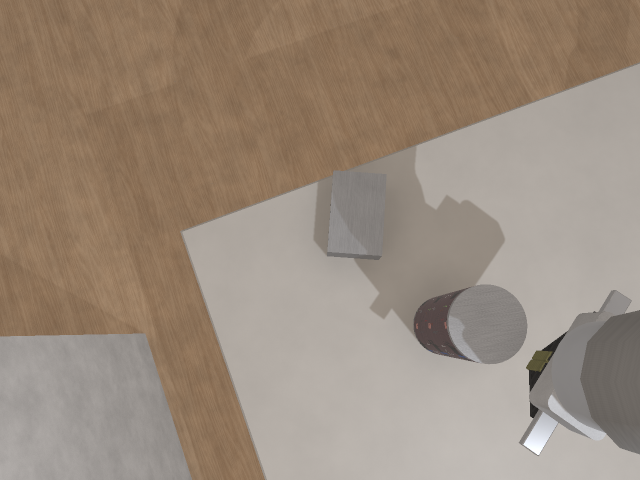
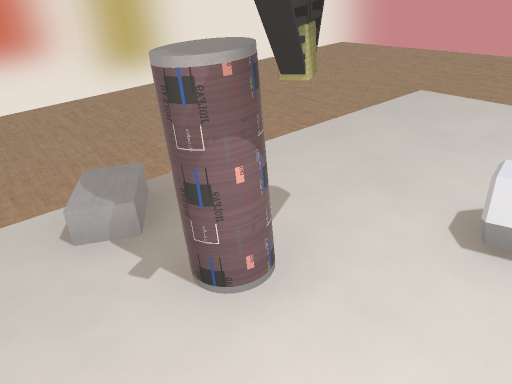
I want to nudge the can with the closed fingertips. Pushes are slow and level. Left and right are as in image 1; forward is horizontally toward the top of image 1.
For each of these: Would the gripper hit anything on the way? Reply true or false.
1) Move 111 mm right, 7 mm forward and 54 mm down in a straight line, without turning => false
